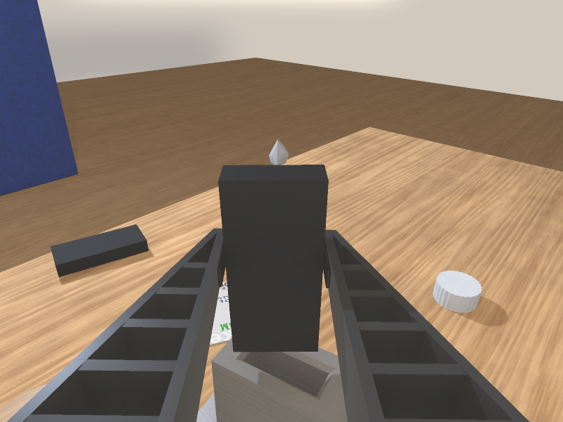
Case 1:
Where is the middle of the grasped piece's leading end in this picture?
[275, 340]

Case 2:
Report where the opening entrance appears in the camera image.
[285, 363]

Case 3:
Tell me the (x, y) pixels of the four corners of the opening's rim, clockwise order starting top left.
[258, 337], [329, 370], [316, 393], [242, 357]

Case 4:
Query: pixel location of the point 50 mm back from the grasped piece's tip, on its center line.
[274, 219]

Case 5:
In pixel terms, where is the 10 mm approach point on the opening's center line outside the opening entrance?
[286, 343]

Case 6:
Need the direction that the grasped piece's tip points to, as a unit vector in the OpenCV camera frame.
[0.01, 0.87, 0.49]

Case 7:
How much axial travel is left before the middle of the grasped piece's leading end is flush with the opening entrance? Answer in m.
0.0091 m

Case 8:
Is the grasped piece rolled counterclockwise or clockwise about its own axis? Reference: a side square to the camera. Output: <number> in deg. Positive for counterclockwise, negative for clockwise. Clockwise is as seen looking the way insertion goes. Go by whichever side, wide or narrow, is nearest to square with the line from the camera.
-1

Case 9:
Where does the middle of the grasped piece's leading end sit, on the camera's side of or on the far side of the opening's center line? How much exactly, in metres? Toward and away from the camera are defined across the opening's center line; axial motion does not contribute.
far side, 0.0022 m

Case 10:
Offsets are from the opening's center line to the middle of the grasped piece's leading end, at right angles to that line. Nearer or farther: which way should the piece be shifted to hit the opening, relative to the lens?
Nearer

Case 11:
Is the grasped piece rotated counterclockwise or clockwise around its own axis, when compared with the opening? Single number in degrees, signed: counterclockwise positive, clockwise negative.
30

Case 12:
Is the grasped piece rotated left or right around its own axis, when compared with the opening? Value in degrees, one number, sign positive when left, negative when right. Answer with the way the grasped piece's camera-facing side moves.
-30

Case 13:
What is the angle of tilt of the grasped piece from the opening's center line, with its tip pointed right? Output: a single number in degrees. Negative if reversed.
1

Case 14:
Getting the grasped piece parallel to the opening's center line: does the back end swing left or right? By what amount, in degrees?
right, 1 deg

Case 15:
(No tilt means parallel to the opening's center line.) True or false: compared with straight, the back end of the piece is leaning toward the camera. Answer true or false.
true

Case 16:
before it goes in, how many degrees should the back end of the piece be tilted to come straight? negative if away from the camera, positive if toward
-2°

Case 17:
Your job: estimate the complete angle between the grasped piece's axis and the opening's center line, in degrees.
2 deg
